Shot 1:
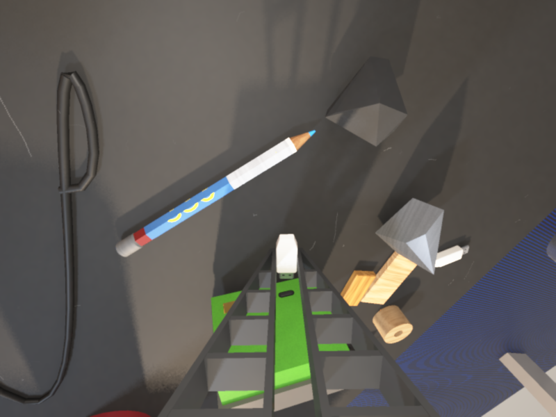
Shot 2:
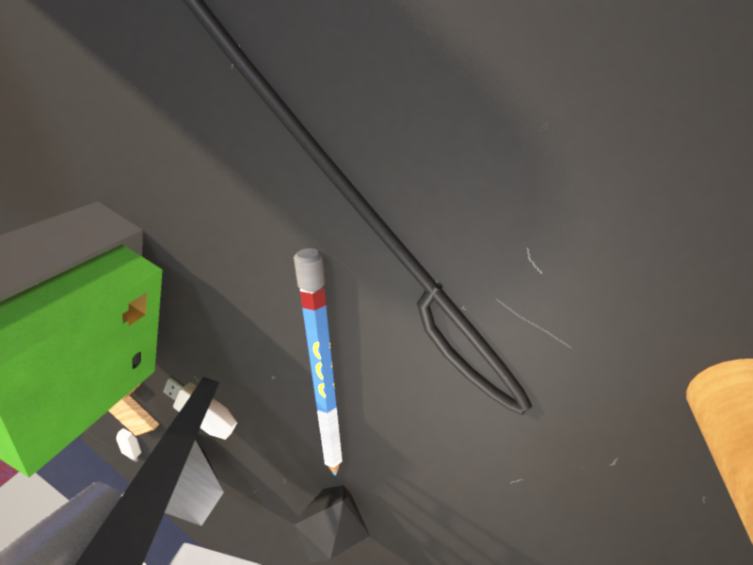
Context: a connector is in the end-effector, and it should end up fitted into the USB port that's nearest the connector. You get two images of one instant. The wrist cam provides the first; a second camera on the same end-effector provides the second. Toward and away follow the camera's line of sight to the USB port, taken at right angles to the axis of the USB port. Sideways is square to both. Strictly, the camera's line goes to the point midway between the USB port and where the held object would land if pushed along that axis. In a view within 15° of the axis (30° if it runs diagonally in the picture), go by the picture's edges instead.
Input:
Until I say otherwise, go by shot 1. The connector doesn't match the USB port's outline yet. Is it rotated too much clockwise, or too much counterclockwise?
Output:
It's rotated too much clockwise.
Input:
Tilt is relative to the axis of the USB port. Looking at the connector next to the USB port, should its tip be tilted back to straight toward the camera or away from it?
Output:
Its tip should be tilted back toward the camera.
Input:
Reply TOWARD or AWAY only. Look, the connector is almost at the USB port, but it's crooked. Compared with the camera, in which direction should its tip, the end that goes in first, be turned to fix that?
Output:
TOWARD
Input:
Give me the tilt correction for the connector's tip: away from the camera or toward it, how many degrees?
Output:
Toward the camera, 3.4°
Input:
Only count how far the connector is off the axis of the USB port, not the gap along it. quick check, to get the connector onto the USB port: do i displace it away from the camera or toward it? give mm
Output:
away from the camera, 1 mm
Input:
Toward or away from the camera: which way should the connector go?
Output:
Away from the camera
